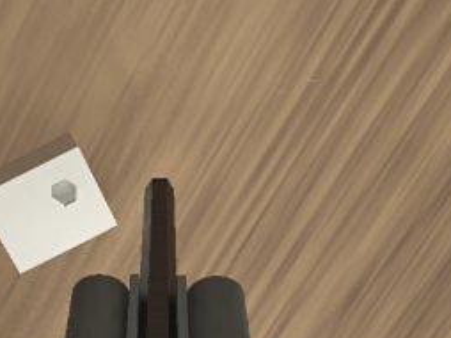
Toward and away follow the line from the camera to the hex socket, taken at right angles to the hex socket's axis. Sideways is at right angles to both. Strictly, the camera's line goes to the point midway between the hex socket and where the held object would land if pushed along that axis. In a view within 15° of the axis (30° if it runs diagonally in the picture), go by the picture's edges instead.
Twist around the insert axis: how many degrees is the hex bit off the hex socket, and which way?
23°, clockwise
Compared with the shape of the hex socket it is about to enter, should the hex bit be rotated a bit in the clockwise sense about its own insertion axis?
No
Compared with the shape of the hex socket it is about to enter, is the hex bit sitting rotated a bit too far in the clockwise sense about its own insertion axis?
Yes
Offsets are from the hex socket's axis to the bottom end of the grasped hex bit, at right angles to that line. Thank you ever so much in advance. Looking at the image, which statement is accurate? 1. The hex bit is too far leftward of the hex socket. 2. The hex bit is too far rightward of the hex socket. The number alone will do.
2
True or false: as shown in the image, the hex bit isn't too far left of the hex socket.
True
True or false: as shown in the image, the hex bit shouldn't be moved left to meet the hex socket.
False
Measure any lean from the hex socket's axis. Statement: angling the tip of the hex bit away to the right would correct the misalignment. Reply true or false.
false
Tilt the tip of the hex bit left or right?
Left
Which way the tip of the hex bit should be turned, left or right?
It should be turned to the left.
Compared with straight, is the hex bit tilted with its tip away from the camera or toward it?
It's tilted with its tip toward the camera.
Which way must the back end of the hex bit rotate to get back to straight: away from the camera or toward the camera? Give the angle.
Toward the camera, 2°
